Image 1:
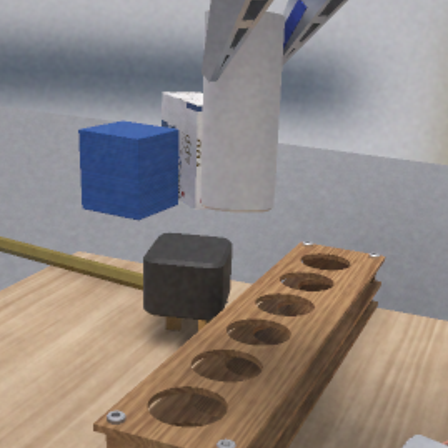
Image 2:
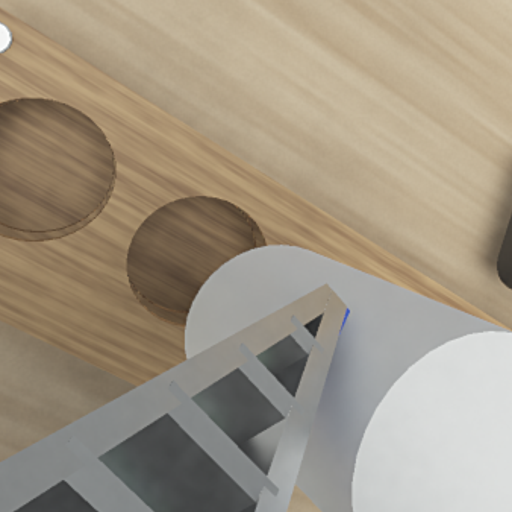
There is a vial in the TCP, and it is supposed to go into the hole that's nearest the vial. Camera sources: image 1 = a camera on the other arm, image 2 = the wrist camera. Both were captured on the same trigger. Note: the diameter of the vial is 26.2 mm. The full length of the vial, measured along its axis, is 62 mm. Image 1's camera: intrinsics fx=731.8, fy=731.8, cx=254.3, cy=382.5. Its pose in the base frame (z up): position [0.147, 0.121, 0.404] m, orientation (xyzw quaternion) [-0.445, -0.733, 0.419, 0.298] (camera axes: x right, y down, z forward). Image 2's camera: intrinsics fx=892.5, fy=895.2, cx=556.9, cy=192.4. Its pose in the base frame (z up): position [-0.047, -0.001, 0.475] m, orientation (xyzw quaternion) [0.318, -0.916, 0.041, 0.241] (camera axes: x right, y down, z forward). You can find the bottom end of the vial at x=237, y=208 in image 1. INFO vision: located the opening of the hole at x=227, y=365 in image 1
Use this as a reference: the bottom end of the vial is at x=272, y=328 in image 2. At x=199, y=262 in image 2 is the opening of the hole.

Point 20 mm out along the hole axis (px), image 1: x=229, y=317
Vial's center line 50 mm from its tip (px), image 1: x=243, y=54
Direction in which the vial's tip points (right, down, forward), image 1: [-0.05, 0.94, 0.34]
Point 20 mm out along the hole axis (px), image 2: x=211, y=277
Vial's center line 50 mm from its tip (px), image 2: x=422, y=426
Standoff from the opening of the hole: 60.5 mm
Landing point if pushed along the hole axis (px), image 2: x=219, y=268
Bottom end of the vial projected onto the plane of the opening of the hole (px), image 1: x=228, y=360
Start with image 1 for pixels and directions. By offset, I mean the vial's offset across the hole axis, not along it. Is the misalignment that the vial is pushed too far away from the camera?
Yes
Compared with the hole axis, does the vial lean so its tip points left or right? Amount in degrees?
Right, 0.8 degrees
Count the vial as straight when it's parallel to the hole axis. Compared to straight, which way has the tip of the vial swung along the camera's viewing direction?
Toward the camera
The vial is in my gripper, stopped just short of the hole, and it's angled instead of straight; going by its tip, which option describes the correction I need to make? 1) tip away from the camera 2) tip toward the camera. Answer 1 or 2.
1
